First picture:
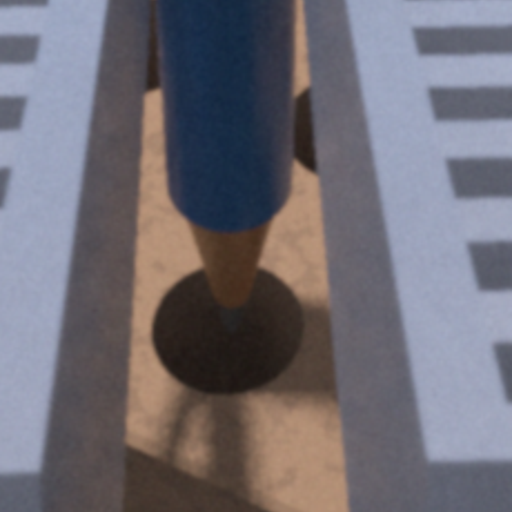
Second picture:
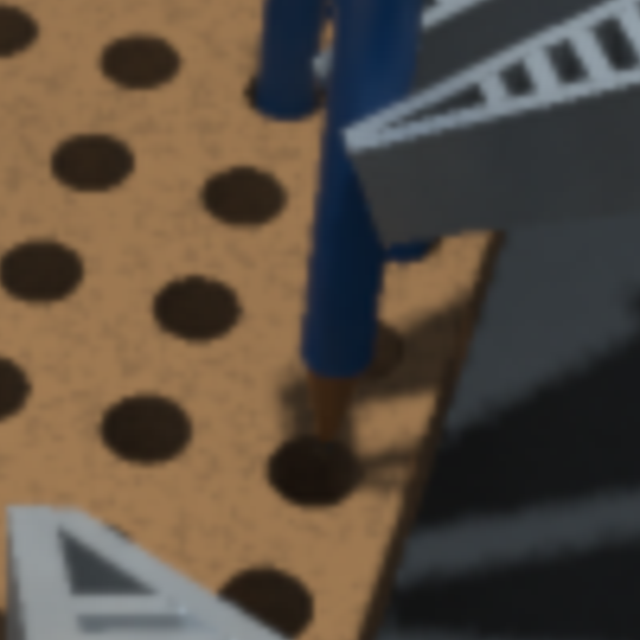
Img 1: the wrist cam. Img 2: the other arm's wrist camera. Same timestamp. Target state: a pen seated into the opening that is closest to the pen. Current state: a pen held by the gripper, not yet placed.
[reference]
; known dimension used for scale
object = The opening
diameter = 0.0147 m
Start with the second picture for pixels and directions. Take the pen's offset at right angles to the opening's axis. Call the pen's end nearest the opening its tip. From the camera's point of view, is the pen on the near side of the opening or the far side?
The far side.

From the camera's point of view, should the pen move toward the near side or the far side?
Toward the near side.

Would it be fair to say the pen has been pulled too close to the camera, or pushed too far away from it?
pushed

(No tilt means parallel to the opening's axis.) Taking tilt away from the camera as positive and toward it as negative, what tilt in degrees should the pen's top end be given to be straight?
-3°

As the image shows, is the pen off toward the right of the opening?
Yes
